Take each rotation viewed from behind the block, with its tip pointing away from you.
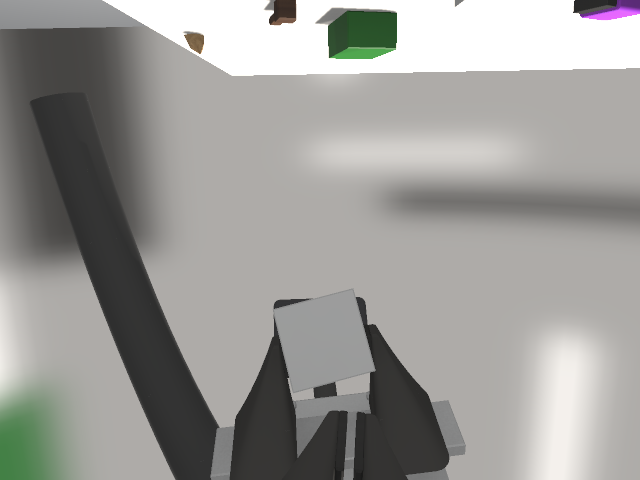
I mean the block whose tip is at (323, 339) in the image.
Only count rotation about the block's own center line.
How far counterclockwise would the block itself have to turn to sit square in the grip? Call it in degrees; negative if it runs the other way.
8
